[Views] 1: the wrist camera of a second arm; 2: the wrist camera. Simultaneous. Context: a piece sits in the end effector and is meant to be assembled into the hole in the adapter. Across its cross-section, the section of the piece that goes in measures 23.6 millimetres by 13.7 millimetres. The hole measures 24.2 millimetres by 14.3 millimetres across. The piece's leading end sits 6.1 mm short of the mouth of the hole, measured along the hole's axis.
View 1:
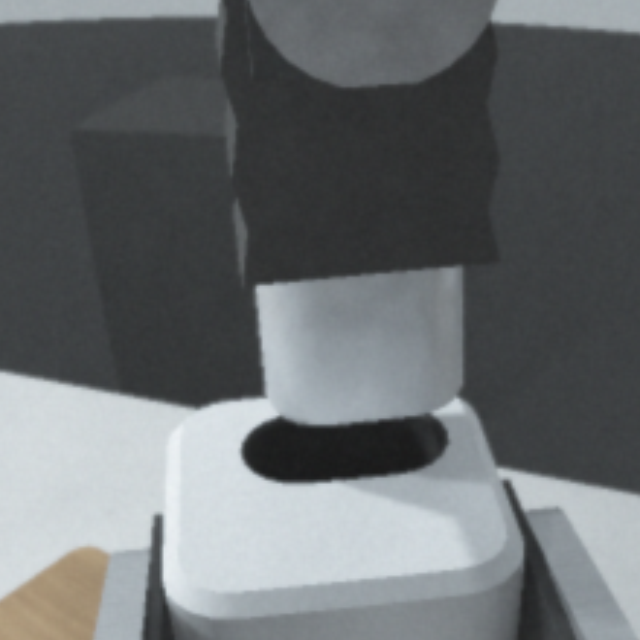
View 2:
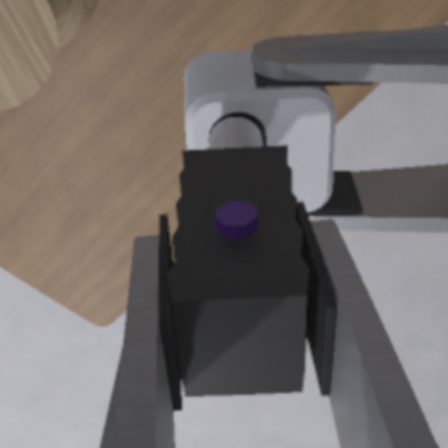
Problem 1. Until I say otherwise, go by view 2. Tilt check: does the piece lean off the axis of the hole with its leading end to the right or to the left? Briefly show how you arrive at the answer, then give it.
Leading end at (236, 155)
50 mm back along its center line: (239, 277)
If it were straight, that would be at (255, 276)
The difference has a component of 15.8 px to the left
At about 5.0 px/mm, that's 15.8 / 5.0 = 3.2 mm
Its back end leans asin(3.2 / 50) = 4° that way, so its leading end points to the right
So: right

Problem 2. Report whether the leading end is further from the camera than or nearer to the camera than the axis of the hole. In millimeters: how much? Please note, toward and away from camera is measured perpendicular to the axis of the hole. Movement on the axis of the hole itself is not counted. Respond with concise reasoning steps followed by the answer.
View 2: leading end at (236, 155), hole at (238, 154)
View 1: leading end at (365, 393), hole at (344, 442)
Let g be the gap along the axis, d the offset away from view 2's camera, and s the offset to the right in view 2
s ≈ -0.6 mm
In view 2 it looks 0.3 mm out along the axis: 0.49 g + 0.87 d = 0.3
In view 1 it looks 5.7 mm out along the axis: 0.83 g - 0.11 d - 0.55 s = 5.7
Solving: g = 6.1 mm, d = -3.1 mm
So: nearer, 3.1 mm

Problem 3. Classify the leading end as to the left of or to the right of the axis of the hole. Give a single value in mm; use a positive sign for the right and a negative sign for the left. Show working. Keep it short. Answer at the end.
Leading end at (236, 155), hole at (238, 154)
Gap along the axis ≈ 6.1 mm
Pushed straight in, it lands at (234, 144)
Its miss has a component of 2.2 px to the left
Scale that way ≈ 3.67 px/mm
Offset = 2.2 / 3.67 = 0.6 mm
So: -0.6
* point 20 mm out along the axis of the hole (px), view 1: (336, 295)
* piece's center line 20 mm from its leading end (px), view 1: (357, 236)
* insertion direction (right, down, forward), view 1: [0.07, 0.83, 0.56]
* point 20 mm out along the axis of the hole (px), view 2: (244, 192)
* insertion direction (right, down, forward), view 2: [-0.05, -0.51, 0.86]
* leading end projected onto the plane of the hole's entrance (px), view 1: (367, 435)
